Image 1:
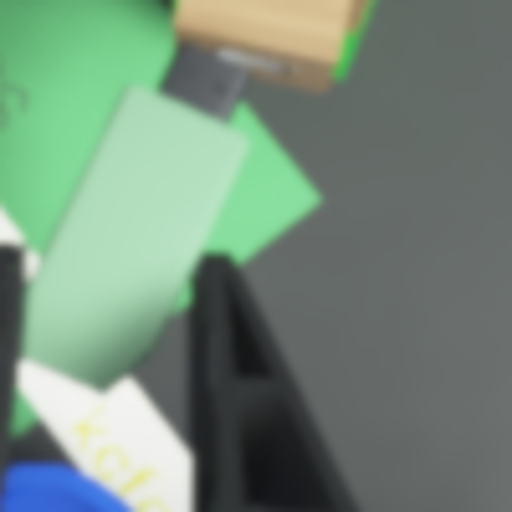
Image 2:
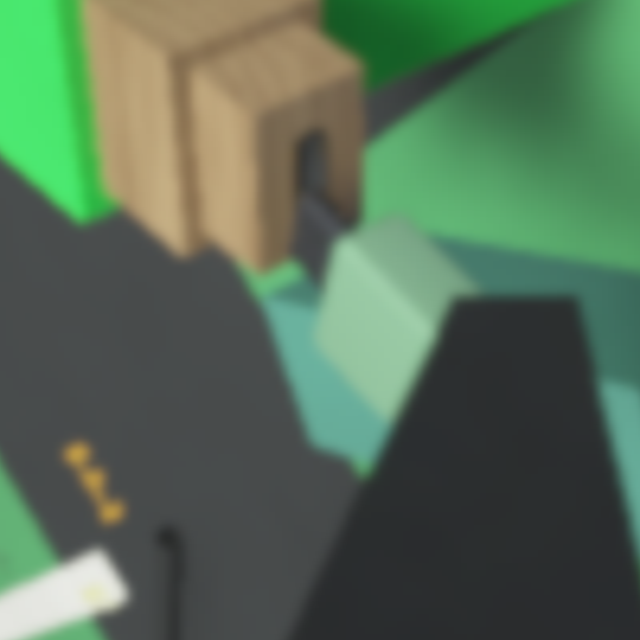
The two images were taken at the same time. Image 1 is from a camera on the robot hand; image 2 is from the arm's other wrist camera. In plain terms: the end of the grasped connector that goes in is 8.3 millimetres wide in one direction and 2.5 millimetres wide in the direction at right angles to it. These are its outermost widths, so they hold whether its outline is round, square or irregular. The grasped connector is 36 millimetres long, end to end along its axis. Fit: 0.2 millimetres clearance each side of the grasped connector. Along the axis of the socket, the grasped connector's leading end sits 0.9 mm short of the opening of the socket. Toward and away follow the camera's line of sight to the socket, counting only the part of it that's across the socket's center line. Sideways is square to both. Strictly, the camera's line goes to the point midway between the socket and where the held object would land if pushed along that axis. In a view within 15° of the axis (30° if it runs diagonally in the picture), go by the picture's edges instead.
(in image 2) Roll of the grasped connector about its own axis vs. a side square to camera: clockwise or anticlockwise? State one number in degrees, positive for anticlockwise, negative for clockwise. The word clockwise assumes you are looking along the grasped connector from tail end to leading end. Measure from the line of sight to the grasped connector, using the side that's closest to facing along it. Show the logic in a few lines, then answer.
Across its leading end, its midline runs from (290, 227) to (314, 216)
Square to the camera, that would run from (291, 232) to (314, 211)
So it's rolled about 34° clockwise
=> -34
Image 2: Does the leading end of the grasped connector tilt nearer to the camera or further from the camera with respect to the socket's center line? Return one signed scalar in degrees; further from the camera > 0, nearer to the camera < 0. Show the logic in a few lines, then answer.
If it were straight, the grasped connector would be seen about 52° from end-on
It's seen about 62° from end-on
Its tail end leans 62 - 52 = 10° further from the camera, so its leading end points nearer to the camera
=> -10
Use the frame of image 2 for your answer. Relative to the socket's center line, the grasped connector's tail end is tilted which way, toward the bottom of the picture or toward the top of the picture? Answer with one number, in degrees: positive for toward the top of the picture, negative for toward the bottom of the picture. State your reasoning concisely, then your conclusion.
Leading end at (302, 221)
10 mm back along its center line: (379, 300)
If it were straight, that would be at (381, 283)
The difference has a component of 15.1 px toward the bottom of the picture
At about 12.47 px/mm, that's 15.1 / 12.47 = 1.2 mm
Its tail end leans asin(1.2 / 10) = 7° that way, so its leading end points toward the top of the picture
=> -7
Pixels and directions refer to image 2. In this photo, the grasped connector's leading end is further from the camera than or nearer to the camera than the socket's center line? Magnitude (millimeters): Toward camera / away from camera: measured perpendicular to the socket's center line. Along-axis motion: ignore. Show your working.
Image 2: leading end at (302, 221), socket at (311, 173)
Image 1: leading end at (216, 56), socket at (252, 61)
Let g be the gap along the axis, d the offset away from image 2's camera, and s the offset downward in image 2
s ≈ 3.5 mm
In image 2 it looks 1.9 mm out along the axis: 0.78 g + 0.63 d - 0.01 s = 1.9
In image 1 it looks -3.7 mm across the axis (right is positive): -0.8 d - 0.6 s = -3.7
Solving: g = 0.9 mm, d = 2.0 mm
=> further, 2.0 mm
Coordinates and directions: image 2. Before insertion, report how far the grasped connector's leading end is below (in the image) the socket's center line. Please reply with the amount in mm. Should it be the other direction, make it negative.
3.5
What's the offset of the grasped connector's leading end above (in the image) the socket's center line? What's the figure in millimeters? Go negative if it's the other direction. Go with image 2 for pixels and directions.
-3.5
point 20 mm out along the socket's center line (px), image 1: (210, 247)
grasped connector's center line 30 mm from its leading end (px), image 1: (89, 324)
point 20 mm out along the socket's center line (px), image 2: (474, 298)
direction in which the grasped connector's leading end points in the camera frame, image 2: [-0.69, -0.65, 0.32]
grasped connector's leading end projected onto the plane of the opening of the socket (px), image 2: (295, 216)
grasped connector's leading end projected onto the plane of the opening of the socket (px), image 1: (218, 48)
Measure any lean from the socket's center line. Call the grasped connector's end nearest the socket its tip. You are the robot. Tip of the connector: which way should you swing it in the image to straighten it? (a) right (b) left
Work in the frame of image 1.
b
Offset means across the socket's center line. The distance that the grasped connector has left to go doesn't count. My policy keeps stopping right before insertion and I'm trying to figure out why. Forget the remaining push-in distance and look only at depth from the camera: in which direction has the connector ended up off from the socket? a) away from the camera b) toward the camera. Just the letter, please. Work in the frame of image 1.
b
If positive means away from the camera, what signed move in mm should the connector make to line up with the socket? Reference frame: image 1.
+1.6 mm
